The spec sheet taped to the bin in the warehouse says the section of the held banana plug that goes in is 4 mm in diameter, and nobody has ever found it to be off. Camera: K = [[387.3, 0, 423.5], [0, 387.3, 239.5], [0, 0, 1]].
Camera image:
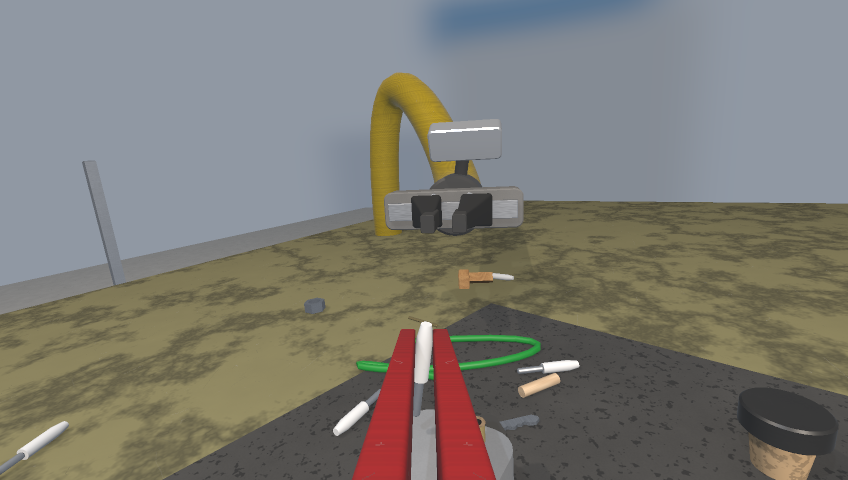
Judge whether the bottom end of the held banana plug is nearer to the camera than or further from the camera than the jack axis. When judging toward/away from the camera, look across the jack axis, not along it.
further

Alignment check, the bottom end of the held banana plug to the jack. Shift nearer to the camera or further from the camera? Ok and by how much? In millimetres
5.2 mm nearer

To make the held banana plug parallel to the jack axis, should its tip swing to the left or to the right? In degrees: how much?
10 degrees right
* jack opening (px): x=476, y=422
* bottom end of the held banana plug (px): x=415, y=414
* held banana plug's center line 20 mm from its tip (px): x=420, y=374
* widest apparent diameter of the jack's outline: 10 px
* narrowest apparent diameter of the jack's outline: 7 px
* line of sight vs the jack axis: 52 degrees
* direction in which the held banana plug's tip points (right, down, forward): [-0.11, 0.97, 0.22]
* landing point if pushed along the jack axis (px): x=415, y=417
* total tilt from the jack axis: 10 degrees
